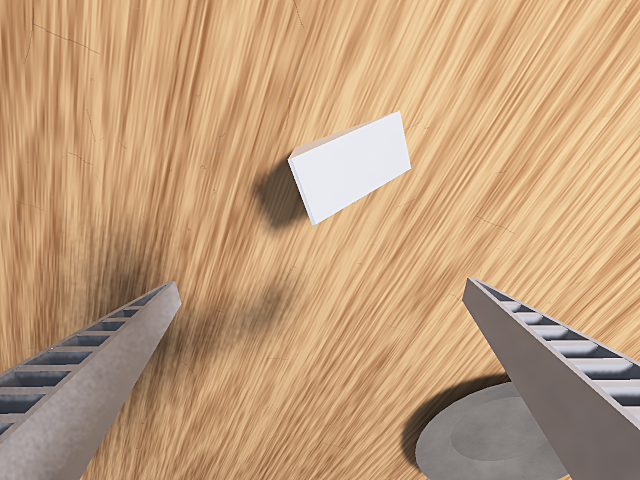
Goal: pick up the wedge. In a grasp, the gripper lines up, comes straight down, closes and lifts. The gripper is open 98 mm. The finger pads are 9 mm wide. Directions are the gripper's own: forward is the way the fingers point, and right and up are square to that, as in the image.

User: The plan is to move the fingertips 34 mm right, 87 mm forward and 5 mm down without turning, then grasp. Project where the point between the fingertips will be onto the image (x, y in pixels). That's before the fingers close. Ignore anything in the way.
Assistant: [374, 215]

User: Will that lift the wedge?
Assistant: No

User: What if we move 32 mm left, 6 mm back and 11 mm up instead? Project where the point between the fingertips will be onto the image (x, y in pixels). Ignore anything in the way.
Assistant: [215, 274]

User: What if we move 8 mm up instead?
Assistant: [321, 271]

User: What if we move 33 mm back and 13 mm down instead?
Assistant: [322, 408]

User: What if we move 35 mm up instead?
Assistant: [320, 191]

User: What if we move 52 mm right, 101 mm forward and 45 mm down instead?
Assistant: [391, 260]

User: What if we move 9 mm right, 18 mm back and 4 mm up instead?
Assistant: [355, 316]

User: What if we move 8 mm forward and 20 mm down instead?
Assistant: [321, 321]

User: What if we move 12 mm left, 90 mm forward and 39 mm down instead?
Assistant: [304, 261]
